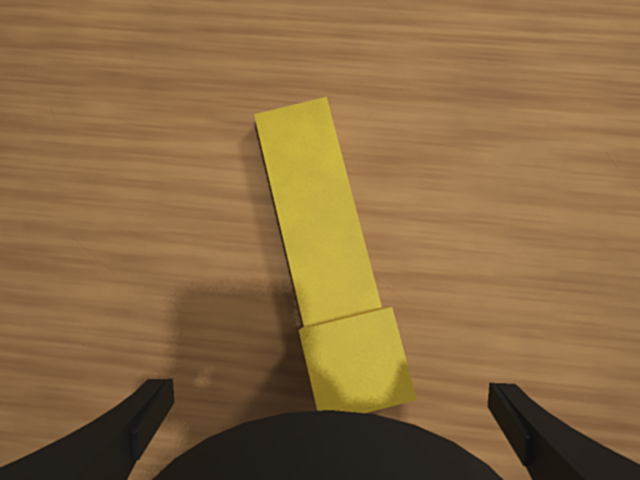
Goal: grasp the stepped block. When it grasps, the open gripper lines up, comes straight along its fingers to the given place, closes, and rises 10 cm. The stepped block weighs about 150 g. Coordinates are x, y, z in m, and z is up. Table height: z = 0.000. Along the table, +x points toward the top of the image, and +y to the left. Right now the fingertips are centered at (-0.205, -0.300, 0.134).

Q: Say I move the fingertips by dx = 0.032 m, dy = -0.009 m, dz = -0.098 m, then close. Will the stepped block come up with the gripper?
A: No.

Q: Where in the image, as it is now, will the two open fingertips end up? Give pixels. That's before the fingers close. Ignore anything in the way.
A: (261, 290) and (433, 291)

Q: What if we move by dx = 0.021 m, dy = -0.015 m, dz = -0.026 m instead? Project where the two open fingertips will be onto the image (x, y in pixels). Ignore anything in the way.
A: (246, 313) and (502, 315)

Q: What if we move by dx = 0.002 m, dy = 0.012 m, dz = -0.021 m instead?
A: (159, 371) and (426, 374)

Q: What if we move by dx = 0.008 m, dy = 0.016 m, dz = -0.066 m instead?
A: (189, 343) and (393, 345)

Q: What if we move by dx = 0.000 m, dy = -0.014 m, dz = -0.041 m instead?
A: (249, 370) and (486, 373)

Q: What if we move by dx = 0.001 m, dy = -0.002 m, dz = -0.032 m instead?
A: (210, 371) and (460, 374)

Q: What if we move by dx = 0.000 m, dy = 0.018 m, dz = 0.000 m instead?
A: (110, 390) and (421, 393)
